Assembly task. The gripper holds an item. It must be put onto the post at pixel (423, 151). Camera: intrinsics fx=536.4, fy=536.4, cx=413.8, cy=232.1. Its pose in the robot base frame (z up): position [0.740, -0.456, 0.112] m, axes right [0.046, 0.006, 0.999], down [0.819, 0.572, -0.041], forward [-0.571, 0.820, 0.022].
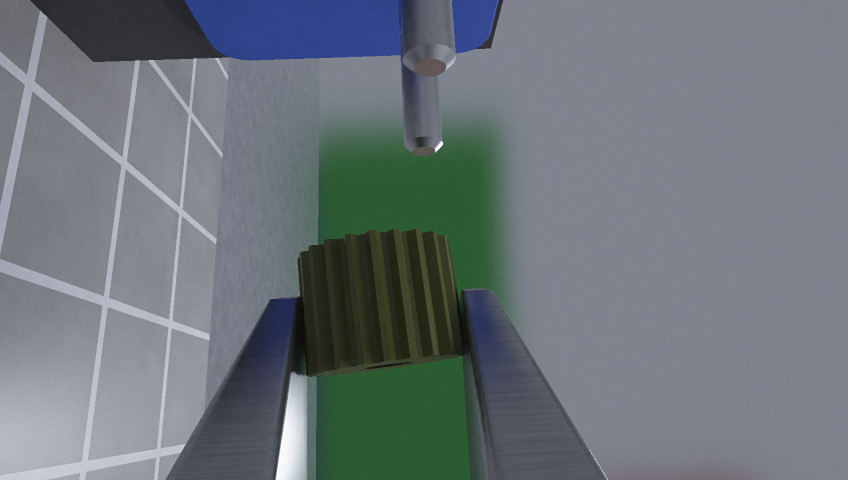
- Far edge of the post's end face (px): (423, 155)
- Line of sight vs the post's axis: 67°
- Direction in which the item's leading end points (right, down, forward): [-0.13, -0.95, 0.28]
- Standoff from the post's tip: 25 mm
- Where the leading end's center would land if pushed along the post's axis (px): (370, 126)
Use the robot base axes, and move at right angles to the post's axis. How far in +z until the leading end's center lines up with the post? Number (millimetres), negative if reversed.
11
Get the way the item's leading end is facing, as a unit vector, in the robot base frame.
[-0.94, -0.32, -0.09]
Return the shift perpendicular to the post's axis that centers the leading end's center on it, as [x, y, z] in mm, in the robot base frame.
[-4.6, 12.3, 10.6]
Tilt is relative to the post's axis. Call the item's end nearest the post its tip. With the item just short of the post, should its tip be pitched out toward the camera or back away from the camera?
Out toward the camera
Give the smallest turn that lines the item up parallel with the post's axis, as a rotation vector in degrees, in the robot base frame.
[-2, 5, 2]
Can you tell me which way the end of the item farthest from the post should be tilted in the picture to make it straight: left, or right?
Left
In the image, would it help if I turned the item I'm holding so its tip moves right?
Yes
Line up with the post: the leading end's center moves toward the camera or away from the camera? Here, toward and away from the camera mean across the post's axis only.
Away
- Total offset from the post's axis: 17 mm
